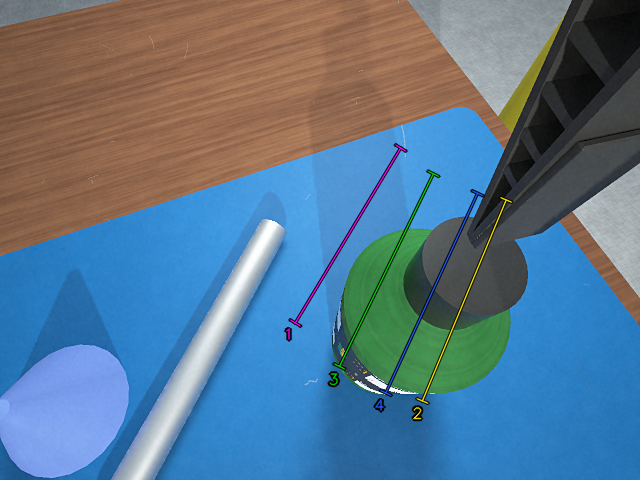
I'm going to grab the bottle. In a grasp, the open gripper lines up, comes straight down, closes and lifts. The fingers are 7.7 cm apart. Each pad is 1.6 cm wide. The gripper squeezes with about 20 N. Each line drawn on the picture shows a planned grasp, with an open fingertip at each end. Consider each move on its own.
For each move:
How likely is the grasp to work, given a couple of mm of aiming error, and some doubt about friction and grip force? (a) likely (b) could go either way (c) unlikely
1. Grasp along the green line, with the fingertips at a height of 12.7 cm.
c
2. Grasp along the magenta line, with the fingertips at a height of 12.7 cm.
c
